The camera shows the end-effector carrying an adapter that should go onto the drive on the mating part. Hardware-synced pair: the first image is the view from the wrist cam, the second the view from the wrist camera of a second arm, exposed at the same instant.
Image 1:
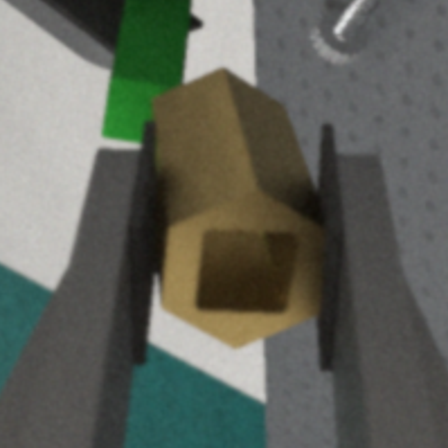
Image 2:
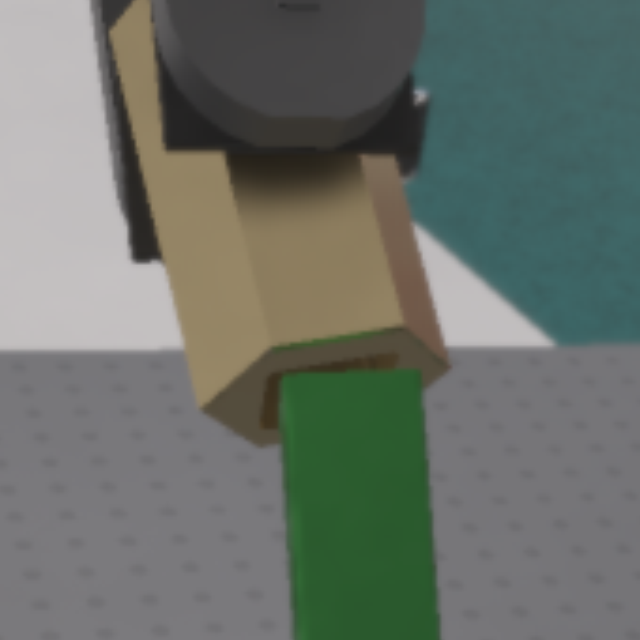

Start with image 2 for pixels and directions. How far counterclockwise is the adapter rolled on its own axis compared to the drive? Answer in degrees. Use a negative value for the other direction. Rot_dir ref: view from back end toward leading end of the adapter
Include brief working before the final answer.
Across its leading end, its midline runs from (207, 412) to (444, 372)
Matched to the drive, that would run from (207, 415) to (445, 369)
So it's rolled about 4° counterclockwise
Final answer: 4
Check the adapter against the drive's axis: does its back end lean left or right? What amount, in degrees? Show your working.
Leading end at (327, 392)
10 mm back along its center line: (297, 272)
If it were straight, that would be at (318, 263)
The difference has a component of 22.3 px left
At about 13.29 px/mm, that's 22.3 / 13.29 = 1.7 mm
Its back end leans asin(1.7 / 10) = 10° that way, so its leading end points right
Final answer: Left, 10°
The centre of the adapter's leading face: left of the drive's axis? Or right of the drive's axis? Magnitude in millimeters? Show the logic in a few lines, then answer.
Leading end at (327, 392), drive at (348, 394)
Gap along the axis ≈ 3.5 mm
Pushed straight on, it lands at (330, 437)
Its miss has a component of 20.5 px left
Scale that way ≈ 13.92 px/mm
Offset = 20.5 / 13.92 = 1.5 mm
Final answer: Left, 1.5 mm
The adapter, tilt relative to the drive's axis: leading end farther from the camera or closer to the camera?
Closer
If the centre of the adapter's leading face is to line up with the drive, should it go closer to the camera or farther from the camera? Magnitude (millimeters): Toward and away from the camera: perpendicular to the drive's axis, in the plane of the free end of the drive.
Closer, 9.5 mm
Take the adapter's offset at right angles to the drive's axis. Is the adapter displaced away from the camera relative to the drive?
Yes
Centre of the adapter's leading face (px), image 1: (214, 136)
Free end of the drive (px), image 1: (141, 113)
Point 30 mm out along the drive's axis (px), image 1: (117, 262)
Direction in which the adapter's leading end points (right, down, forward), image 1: [-0.08, -0.45, 0.89]
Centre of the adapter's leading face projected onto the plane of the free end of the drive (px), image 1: (215, 121)
